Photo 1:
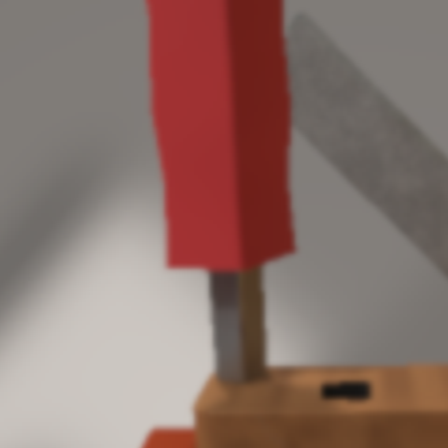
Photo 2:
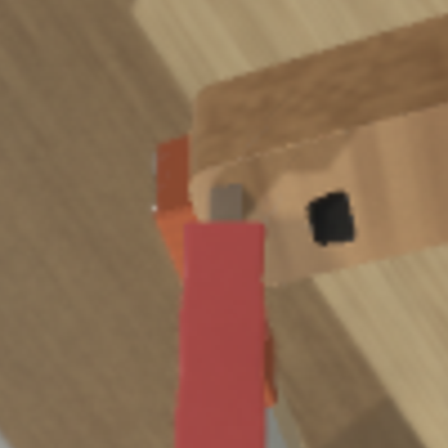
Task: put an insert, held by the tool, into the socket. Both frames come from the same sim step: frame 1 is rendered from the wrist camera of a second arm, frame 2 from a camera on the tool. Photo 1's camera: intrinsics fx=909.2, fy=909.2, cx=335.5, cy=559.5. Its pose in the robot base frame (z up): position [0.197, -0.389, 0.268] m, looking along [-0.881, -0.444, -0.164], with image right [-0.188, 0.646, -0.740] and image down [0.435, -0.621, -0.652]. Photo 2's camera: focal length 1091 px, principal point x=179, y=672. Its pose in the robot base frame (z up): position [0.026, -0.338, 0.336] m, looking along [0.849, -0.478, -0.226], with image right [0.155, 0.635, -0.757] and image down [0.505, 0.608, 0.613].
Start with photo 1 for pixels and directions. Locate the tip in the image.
x=241, y=375

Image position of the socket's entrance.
x=345, y=390

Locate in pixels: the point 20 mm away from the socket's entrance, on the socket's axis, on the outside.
x=344, y=173

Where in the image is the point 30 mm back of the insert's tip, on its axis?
x=221, y=49

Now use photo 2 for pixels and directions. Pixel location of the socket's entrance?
x=331, y=219

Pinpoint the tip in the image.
x=225, y=206

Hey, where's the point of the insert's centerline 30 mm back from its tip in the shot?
x=221, y=400

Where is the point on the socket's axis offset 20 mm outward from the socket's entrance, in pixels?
x=338, y=343

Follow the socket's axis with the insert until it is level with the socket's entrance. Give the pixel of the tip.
x=225, y=205

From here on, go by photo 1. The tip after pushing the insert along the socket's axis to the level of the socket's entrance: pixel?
x=241, y=377

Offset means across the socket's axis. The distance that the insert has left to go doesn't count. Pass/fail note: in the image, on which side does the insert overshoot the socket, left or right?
Left

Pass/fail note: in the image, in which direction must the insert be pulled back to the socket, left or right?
Right

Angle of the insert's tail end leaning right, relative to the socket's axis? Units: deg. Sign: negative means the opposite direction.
0

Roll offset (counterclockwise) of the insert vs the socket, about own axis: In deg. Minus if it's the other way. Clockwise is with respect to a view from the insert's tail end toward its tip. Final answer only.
-17

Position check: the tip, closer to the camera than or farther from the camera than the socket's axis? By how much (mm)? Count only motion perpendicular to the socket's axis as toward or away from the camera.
farther, 6.2 mm

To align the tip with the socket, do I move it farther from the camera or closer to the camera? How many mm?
closer, 6.2 mm

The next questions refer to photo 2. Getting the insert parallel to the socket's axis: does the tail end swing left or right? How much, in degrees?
0 deg
